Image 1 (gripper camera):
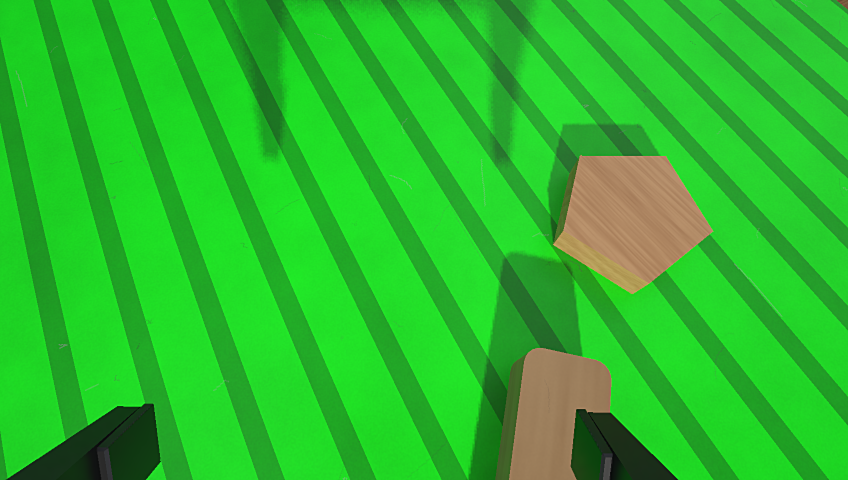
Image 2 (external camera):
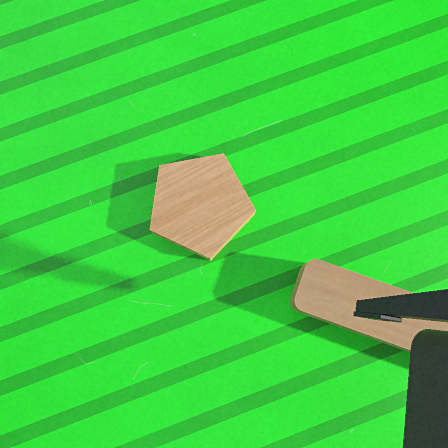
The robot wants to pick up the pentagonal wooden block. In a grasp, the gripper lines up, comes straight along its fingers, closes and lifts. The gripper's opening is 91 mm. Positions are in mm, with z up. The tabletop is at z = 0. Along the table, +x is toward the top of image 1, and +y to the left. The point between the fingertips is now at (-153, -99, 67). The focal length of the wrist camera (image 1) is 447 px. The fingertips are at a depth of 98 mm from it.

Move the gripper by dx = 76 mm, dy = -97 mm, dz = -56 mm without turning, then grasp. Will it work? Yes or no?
Yes
